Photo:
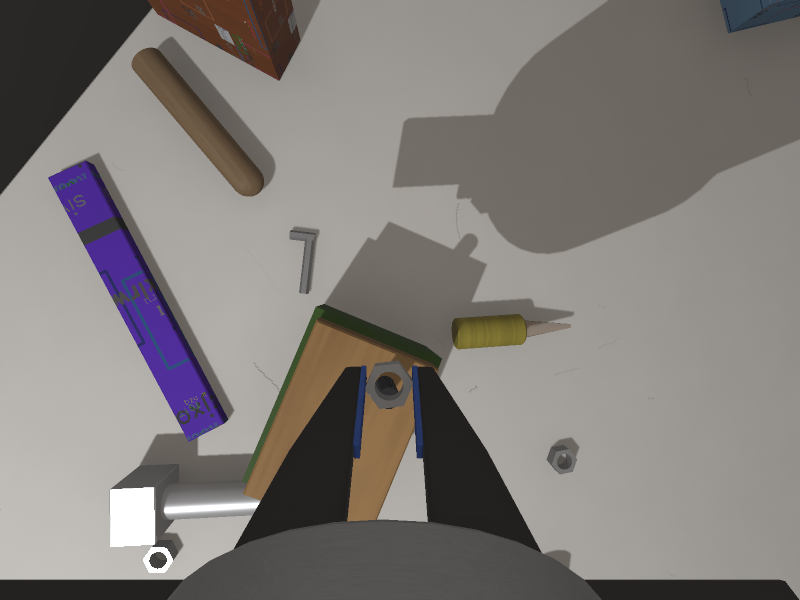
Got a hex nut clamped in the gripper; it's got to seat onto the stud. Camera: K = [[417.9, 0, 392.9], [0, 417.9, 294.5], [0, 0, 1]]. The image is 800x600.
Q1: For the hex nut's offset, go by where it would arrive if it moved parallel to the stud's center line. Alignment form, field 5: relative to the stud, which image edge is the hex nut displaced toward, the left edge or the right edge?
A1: Left edge
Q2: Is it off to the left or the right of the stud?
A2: left
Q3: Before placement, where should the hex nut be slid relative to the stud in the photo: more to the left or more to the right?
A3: It should be slid more to the right.
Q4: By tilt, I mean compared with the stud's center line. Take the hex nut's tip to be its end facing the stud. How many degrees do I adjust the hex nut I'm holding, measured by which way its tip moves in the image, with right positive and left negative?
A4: -5°
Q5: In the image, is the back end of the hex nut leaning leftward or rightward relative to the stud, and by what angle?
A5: Leftward, 5°
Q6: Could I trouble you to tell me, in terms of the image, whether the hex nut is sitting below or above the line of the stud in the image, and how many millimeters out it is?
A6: Above, 8.6 mm
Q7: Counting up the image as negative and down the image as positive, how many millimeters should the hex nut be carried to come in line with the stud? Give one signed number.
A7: +8.6 mm
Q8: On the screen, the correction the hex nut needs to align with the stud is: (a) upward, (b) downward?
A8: (b) downward
